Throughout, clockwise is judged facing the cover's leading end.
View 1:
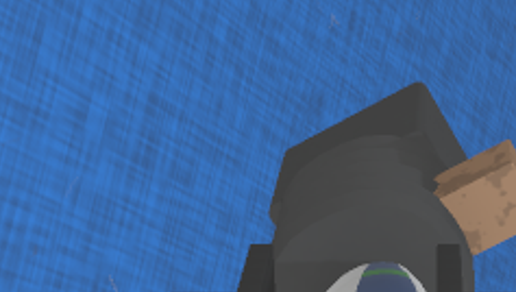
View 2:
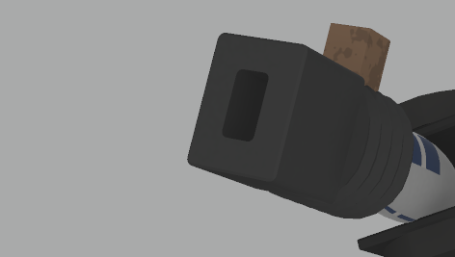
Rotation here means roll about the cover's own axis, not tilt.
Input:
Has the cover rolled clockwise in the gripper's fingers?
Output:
Yes
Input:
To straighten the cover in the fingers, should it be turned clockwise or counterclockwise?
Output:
Counterclockwise
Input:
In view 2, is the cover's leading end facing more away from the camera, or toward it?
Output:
Toward
